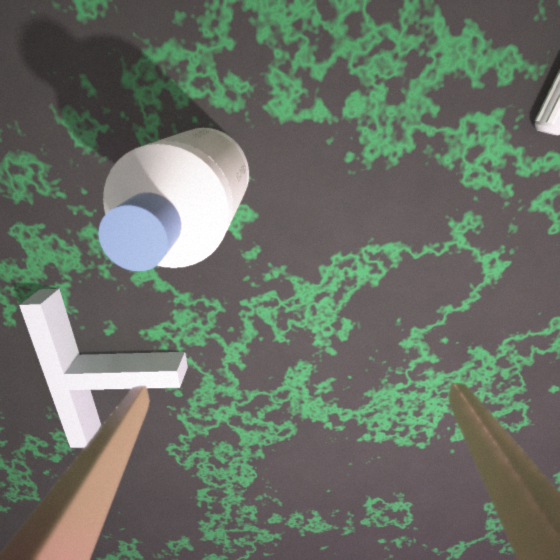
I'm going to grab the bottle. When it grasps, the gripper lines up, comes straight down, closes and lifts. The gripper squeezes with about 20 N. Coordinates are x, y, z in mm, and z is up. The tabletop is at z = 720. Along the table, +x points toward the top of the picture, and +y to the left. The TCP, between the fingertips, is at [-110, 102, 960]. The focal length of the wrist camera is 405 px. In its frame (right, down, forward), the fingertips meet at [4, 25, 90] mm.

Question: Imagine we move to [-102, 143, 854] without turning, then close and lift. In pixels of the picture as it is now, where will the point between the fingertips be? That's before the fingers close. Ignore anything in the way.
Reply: [204, 221]

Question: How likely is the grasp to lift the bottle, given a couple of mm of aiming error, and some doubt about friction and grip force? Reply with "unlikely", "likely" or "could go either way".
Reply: unlikely

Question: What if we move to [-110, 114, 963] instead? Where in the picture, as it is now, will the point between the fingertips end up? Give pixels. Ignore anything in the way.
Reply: [240, 403]

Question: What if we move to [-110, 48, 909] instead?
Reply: [457, 294]

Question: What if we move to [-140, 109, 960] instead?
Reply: [266, 485]

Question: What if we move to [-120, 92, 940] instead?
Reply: [331, 374]

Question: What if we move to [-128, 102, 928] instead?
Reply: [294, 369]

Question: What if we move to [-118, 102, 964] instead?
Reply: [296, 431]
